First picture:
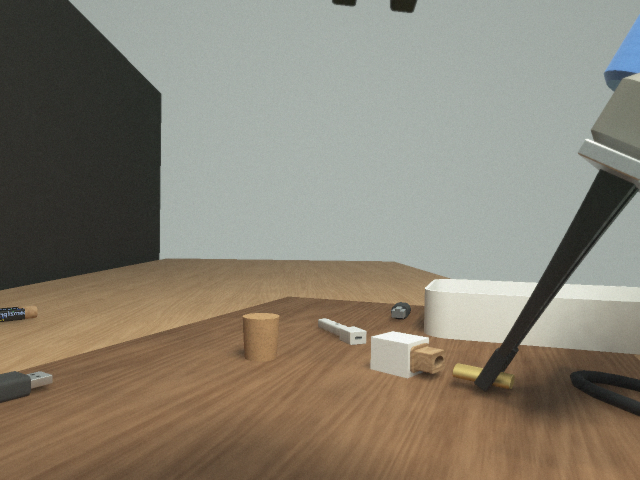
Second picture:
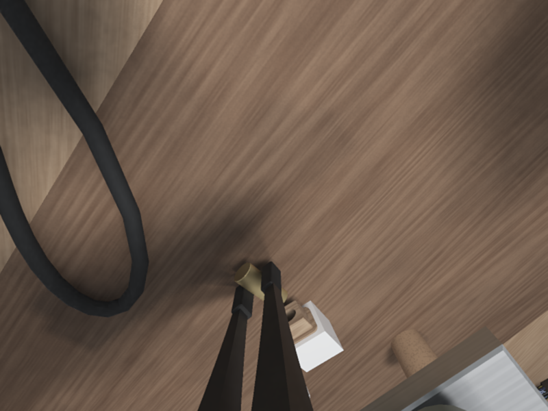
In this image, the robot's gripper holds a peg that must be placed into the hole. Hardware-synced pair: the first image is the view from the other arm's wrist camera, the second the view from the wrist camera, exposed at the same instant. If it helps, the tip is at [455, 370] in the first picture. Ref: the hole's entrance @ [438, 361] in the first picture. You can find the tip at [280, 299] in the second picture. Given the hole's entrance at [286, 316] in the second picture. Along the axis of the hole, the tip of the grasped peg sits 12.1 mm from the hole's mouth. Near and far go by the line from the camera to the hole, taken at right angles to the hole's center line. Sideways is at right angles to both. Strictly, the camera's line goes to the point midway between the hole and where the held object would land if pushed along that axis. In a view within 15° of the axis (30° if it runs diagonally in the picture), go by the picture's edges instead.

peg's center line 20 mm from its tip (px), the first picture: [491, 377]
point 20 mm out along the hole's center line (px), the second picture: [267, 298]
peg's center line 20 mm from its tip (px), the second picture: [256, 282]
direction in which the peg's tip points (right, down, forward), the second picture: [0.56, 0.54, 0.62]
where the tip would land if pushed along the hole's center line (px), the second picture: [291, 310]
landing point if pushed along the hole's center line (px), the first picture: [436, 365]

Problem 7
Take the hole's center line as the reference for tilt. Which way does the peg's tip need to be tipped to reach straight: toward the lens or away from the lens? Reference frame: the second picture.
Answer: Away from the lens, by 4°.

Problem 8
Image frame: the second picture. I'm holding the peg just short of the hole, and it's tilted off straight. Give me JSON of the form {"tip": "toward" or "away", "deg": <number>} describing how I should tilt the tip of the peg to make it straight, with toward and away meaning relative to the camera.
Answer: {"tip": "away", "deg": 4}

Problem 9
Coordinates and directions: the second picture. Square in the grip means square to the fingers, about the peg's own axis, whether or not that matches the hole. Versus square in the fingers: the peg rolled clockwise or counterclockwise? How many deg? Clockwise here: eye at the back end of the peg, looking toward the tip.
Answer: 17° counterclockwise

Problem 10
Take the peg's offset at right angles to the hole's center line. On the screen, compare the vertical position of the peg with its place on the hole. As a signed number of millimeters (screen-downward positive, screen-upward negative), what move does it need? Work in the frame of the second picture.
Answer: +3.8 mm

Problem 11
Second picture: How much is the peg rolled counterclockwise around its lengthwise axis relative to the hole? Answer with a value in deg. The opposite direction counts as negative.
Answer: 18

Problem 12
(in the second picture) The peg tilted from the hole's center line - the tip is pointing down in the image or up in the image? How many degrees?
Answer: 5° up

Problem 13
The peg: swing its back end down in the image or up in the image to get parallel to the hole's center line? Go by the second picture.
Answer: up
